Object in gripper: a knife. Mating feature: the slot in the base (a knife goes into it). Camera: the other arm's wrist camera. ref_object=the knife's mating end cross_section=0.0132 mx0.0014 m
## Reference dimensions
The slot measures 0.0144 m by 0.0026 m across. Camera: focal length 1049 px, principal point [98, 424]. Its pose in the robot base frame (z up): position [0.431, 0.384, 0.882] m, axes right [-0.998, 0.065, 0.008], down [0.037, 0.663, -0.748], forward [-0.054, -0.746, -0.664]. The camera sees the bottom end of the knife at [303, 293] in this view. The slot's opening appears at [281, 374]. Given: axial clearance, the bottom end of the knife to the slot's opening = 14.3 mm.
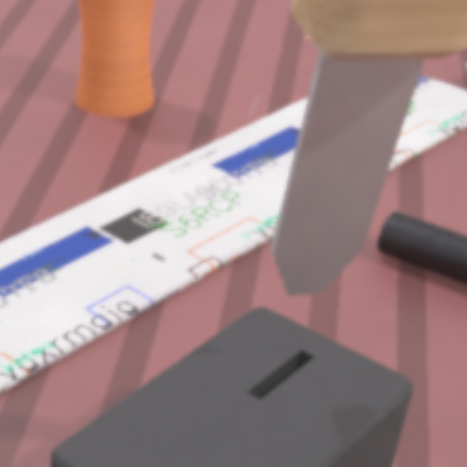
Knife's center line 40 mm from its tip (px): [379, 30]
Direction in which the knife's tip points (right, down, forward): [-0.08, 0.68, 0.73]
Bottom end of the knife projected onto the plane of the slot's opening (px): [290, 370]
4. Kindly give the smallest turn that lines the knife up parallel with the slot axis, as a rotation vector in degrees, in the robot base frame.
[6, 4, 0]
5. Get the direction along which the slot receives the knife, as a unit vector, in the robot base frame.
[0.00, 0.00, -1.00]
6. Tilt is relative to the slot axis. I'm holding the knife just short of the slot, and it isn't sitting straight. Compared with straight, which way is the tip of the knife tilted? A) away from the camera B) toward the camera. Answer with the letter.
A
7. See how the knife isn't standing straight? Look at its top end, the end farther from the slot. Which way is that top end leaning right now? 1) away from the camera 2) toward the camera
2
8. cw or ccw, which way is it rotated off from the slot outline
cw
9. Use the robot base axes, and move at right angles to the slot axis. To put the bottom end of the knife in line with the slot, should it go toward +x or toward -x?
+x
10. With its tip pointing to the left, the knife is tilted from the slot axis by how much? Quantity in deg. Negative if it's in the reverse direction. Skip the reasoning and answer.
5
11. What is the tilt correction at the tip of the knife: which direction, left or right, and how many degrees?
Right, 5°
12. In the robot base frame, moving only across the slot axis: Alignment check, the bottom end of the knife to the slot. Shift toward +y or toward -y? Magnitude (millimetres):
+y, 1 mm
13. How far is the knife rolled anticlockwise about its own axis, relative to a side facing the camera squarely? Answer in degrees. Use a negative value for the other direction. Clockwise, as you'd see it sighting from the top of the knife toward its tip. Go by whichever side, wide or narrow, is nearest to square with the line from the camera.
28
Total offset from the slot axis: 2 mm
